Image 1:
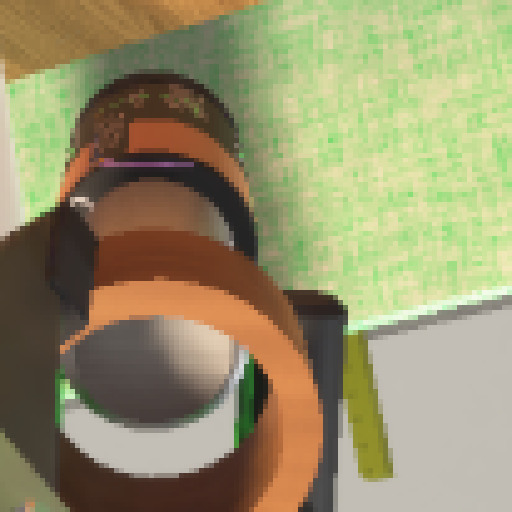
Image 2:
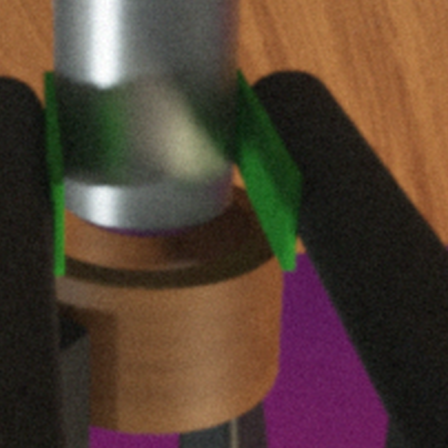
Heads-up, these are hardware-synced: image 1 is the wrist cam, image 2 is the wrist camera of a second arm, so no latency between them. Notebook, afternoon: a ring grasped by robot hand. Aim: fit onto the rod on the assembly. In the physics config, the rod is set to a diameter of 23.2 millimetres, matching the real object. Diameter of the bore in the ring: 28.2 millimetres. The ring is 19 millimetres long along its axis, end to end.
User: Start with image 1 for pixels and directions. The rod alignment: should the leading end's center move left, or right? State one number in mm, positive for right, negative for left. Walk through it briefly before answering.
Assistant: Leading end at (156, 371), rod at (152, 351)
Gap along the axis ≈ 0.9 mm
Pushed straight on, it lands at (156, 369)
Its miss has a component of 4.0 px right
Scale that way ≈ 8.26 px/mm
Offset = 4.0 / 8.26 = 0.5 mm
Answer: -0.5
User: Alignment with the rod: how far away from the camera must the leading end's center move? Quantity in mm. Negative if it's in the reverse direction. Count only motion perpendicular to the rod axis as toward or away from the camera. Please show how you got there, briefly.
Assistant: Image 1: leading end at (156, 371), rod at (152, 351)
Image 2: leading end at (140, 218), rod at (142, 204)
Let g be the gap along the axis, d the offset away from image 1's camera, and s the offset to the right in image 1
s ≈ 0.5 mm
In image 1 it looks 2.5 mm out along the axis: 0.36 g + 0.93 d = 2.5
In image 2 it looks 1.8 mm out along the axis: 0.91 g + 0.41 d + 0.04 s = 1.8
Solving: g = 0.9 mm, d = 2.3 mm
Answer: -2.3
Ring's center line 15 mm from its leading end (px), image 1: (156, 421)
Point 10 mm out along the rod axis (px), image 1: (152, 382)
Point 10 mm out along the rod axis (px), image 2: (141, 273)
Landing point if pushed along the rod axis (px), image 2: (140, 212)
